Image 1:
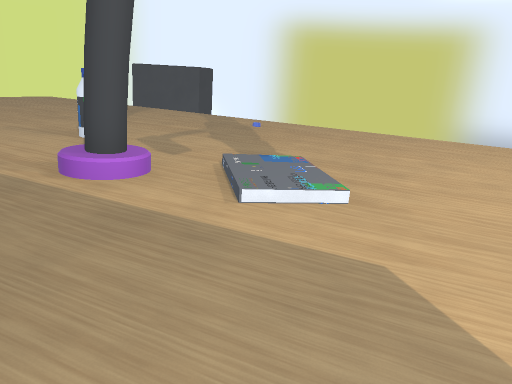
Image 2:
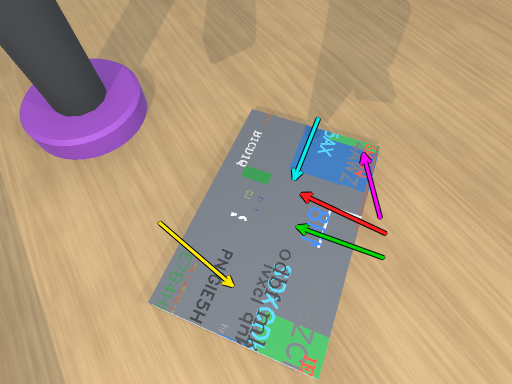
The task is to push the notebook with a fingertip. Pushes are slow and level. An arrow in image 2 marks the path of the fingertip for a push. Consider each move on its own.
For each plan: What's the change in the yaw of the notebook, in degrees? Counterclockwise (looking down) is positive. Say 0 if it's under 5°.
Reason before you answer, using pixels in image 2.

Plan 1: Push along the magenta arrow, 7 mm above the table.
Center of mass: (277, 219)
Path: (380, 217) to (363, 154)
Looking along the push, its line passes 66 mm right of the center of mass.
Pushing on the right turns it counterclockwise.
Answer: 7

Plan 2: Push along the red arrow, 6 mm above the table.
Center of mass: (277, 219)
Path: (385, 233) to (302, 194)
Looking along the push, its line passes 24 mm right of the center of mass.
Pushing on the right turns it counterclockwise.
Answer: 21

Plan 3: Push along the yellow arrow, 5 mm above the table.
Center of mass: (277, 219)
Path: (159, 223) to (232, 285)
Looking along the push, its line passes 50 mm right of the center of mass.
Pushing on the right turns it counterclockwise.
Answer: 25
